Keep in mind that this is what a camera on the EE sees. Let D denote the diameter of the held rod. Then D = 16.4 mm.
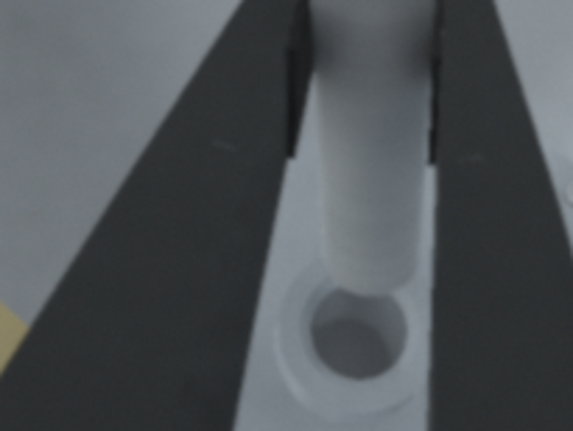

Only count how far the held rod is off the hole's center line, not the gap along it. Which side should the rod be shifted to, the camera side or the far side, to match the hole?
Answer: The camera side, 8.1 mm.
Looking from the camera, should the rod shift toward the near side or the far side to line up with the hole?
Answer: Near side
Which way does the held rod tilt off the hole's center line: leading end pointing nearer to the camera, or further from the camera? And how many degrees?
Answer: nearer, 11°
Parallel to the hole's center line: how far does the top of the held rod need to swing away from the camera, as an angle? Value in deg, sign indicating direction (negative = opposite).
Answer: -11
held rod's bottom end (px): (372, 252)
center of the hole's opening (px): (360, 327)
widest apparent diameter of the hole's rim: 99 px
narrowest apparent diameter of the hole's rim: 97 px
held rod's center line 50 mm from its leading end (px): (372, 57)
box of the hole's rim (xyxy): [311, 279, 409, 377]
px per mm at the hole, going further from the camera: 5.7
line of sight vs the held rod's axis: 32°
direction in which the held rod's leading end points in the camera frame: [-0.03, 0.68, 0.73]
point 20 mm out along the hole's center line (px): (373, 294)
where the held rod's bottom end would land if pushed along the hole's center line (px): (362, 279)
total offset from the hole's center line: 8.5 mm
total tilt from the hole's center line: 15°
